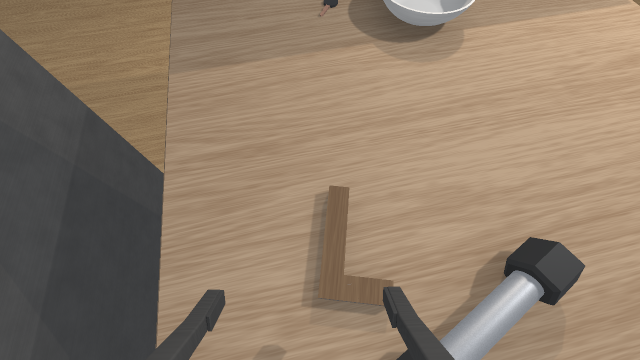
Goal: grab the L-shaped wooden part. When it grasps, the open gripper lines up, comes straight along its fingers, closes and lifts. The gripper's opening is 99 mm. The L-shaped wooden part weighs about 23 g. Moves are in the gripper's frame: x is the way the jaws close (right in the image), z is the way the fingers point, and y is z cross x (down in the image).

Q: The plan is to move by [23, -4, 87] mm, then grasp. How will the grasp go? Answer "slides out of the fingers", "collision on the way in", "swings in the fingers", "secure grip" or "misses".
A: secure grip

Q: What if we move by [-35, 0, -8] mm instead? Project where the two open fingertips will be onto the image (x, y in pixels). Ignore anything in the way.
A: [161, 306] and [327, 304]

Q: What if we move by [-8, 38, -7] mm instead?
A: [213, 357] and [369, 354]

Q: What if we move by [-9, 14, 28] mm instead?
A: [227, 288] and [361, 286]
